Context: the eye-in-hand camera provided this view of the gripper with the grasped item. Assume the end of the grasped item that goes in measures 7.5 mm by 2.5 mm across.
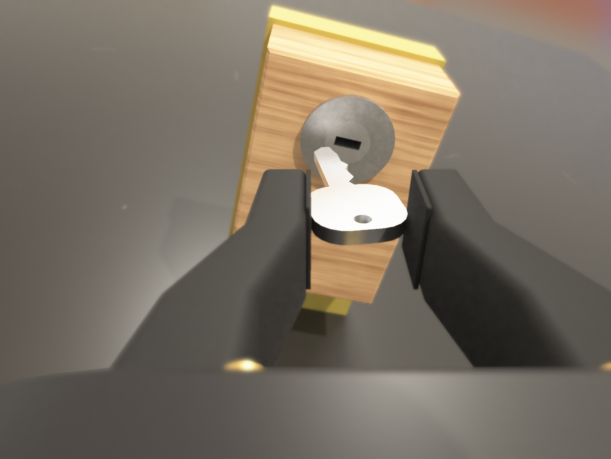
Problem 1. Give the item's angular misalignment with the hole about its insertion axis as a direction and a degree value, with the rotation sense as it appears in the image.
anticlockwise 13.4 deg

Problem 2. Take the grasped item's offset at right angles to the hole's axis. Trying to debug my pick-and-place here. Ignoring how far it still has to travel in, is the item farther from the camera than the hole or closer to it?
Closer

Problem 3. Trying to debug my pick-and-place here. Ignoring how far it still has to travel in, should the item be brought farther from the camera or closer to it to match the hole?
Farther

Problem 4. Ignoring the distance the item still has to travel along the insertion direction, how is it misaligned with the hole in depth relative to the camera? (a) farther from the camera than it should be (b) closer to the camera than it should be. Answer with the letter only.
b

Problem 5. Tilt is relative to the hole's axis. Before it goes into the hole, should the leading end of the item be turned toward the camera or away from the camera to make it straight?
toward

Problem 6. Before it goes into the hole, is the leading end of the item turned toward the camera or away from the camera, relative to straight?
away

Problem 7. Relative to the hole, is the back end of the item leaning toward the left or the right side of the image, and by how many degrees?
Toward the right side, 9.2 degrees

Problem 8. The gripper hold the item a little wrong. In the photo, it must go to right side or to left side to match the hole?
Right side

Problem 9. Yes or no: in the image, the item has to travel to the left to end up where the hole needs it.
No
